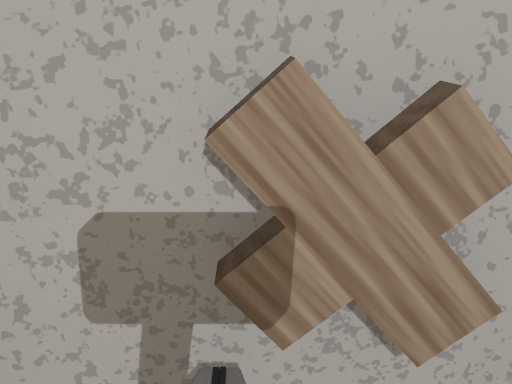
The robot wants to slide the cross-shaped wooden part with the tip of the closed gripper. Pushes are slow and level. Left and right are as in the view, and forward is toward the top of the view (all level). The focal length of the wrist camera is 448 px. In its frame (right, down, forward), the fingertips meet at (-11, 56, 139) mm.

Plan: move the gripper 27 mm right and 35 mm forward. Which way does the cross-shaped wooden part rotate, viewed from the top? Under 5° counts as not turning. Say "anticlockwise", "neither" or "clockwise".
neither

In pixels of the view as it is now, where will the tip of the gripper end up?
(309, 271)

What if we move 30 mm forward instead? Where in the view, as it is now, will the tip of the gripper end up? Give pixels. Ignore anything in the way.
(217, 289)
